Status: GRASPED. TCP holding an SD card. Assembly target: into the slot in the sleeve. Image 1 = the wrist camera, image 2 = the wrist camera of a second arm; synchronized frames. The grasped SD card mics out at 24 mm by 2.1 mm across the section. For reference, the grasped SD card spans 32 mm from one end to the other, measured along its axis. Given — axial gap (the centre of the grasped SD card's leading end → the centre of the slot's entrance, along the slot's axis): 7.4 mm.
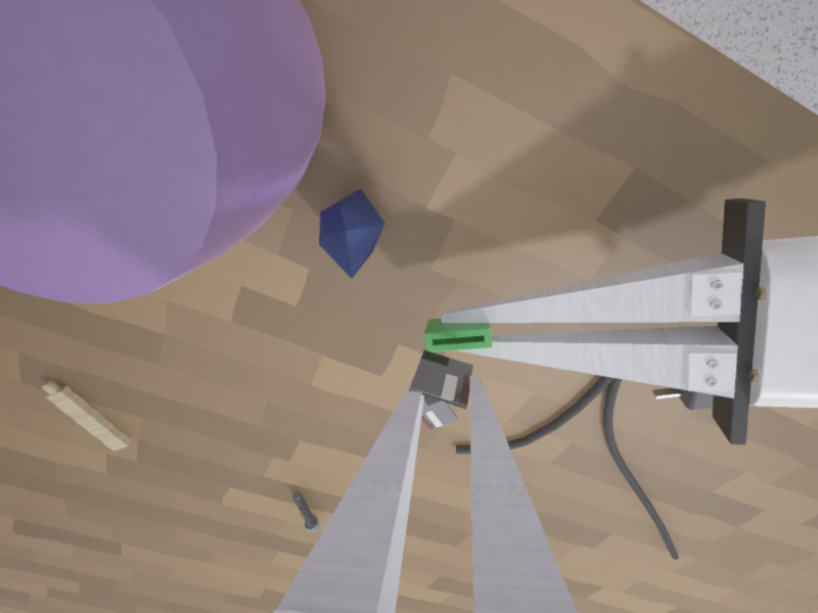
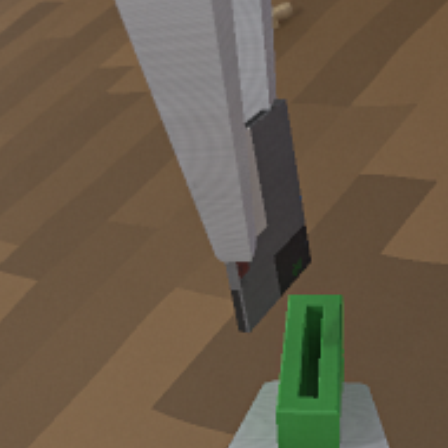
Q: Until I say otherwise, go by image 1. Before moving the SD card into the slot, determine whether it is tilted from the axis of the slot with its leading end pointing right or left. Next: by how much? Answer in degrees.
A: right, 3°

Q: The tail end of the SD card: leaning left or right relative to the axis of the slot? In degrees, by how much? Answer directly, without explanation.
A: left, 3°

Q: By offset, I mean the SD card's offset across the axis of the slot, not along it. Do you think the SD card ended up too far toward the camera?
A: No

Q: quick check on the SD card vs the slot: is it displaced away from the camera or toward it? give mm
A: away from the camera, 6.9 mm

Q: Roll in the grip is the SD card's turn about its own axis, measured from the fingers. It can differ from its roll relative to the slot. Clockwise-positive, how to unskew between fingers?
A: -17°

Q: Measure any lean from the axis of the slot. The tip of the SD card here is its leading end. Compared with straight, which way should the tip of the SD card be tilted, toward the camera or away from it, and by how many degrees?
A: Away from the camera, 7°

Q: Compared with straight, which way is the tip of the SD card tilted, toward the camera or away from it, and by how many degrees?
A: Toward the camera, 7°

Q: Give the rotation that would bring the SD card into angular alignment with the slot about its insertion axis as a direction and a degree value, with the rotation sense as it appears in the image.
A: anticlockwise 22 deg

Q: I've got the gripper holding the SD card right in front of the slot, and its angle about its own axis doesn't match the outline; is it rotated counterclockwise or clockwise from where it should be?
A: It's rotated 22° clockwise from where it should be.
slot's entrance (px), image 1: (457, 340)
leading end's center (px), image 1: (448, 358)
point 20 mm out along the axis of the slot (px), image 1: (456, 356)
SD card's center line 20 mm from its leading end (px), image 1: (442, 382)
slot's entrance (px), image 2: (311, 347)
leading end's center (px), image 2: (277, 295)
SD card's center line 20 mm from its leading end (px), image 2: (258, 192)
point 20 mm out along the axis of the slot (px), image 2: (307, 250)
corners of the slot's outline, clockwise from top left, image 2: (306, 304), (323, 304), (317, 396), (298, 396)
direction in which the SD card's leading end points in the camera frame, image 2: [0.16, 0.89, 0.42]
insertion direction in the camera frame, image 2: [0.07, 0.86, 0.50]
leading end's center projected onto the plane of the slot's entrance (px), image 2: (279, 329)
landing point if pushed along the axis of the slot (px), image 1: (448, 353)
